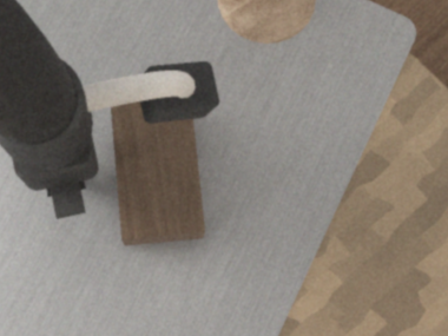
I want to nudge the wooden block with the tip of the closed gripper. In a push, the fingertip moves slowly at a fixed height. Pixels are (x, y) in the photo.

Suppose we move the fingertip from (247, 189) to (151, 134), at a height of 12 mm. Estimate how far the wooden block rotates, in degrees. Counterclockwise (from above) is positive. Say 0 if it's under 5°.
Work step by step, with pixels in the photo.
In the photo, it goes mostly left.
The center of mass is at (157, 172).
The push's line passes above the center of mass.
Pushing left, above the center of mass, turns it counterclockwise.
Answer: 32
